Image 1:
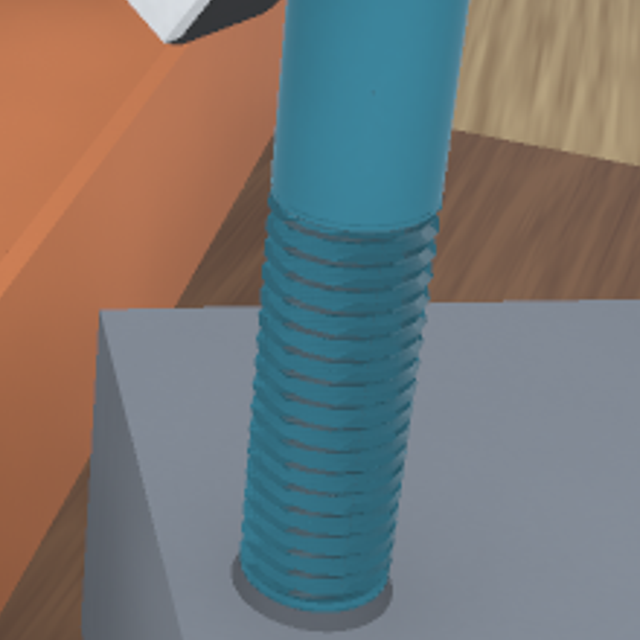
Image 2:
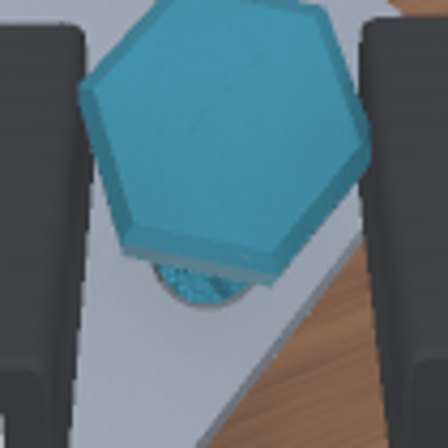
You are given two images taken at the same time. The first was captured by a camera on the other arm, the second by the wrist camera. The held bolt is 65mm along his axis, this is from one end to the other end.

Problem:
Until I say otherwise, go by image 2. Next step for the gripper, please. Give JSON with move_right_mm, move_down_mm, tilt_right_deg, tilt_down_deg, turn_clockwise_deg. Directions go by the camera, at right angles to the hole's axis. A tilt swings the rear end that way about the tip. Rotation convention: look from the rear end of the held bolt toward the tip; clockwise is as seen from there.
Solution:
{"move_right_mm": 0.0, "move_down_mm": 0.0, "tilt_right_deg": -1, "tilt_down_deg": -1, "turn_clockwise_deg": 0}
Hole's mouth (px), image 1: [311, 579]
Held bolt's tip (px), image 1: [313, 567]
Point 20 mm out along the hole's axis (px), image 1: [341, 365]
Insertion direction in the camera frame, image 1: [-0.01, 0.87, 0.50]
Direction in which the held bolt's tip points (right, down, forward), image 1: [0.02, 0.86, 0.50]
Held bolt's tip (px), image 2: [208, 245]
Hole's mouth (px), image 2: [208, 246]
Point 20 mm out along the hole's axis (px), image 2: [208, 215]
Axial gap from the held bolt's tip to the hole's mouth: 1.2 mm
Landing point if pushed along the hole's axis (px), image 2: [208, 246]
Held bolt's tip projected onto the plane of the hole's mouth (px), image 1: [311, 579]
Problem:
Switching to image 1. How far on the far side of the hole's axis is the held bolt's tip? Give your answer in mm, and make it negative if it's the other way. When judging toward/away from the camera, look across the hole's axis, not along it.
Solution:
0.0
